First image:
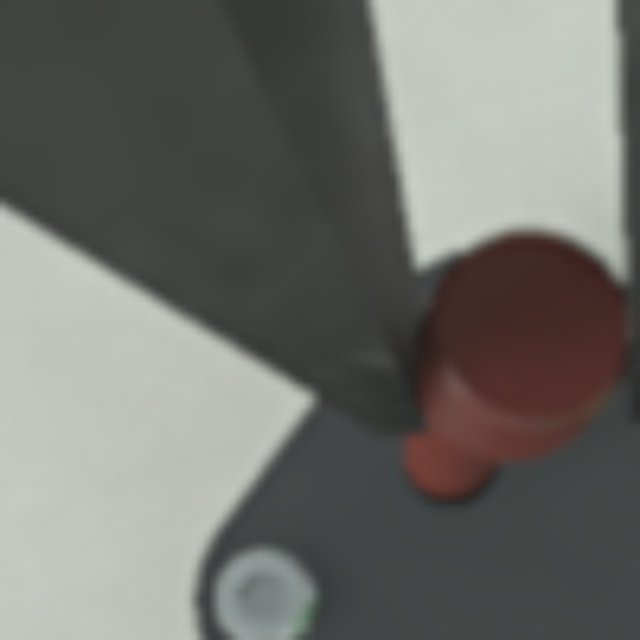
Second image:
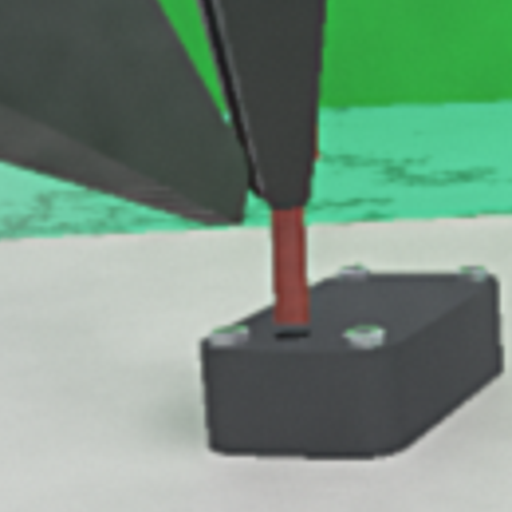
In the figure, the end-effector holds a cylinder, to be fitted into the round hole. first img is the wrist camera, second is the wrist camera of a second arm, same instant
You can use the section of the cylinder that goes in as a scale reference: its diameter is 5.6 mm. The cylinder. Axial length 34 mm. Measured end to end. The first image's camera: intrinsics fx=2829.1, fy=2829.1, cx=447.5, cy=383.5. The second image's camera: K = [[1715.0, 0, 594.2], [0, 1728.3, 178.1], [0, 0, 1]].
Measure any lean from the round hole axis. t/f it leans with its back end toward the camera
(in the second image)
false
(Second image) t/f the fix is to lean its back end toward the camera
true
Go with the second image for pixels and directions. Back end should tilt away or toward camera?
toward
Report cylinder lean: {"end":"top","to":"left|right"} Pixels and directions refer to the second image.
{"end":"top","to":"right"}
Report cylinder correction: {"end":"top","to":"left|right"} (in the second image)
{"end":"top","to":"left"}
